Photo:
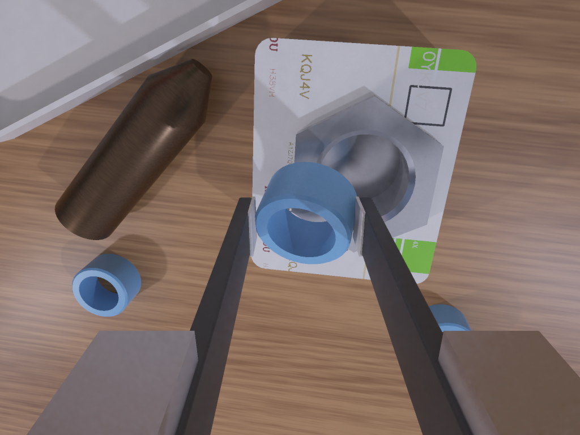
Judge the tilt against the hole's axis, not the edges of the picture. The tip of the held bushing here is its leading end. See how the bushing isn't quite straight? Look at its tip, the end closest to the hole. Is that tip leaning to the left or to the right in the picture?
Right
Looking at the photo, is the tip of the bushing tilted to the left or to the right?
To the right.
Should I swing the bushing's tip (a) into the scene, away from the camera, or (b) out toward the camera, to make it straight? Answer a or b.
a
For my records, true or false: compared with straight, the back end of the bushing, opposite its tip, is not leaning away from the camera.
False
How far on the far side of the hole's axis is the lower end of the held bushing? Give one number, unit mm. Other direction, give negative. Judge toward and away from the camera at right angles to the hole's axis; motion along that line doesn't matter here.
2.5
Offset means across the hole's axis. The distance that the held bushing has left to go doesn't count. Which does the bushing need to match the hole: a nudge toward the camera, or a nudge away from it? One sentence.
It needs a nudge toward the camera.
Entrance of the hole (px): (363, 180)
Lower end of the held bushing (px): (311, 199)
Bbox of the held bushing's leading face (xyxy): [268, 161, 357, 230]
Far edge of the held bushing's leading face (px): (316, 230)
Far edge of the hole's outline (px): (362, 222)
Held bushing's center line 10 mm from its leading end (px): (305, 218)
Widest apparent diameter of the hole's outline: 92 px
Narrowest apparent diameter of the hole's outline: 86 px
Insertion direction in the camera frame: [0.10, -0.39, 0.92]
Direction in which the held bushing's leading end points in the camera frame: [0.24, -0.69, 0.68]
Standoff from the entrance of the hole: 12.5 mm
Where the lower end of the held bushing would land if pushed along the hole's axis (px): (313, 188)
